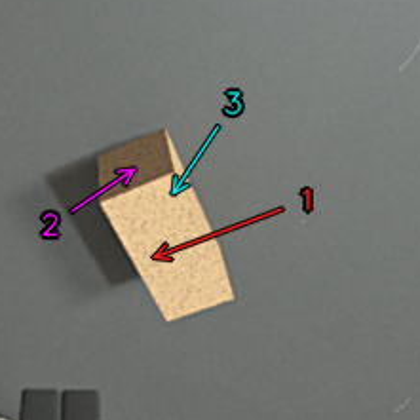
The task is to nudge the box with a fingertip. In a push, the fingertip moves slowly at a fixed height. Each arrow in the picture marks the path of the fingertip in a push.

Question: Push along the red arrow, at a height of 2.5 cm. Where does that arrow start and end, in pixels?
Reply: From (281, 209) to (154, 257)

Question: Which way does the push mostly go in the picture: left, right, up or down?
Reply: left

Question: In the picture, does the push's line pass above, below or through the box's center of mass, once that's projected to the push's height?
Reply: Below it

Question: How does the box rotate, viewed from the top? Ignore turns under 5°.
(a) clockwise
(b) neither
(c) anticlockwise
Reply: a
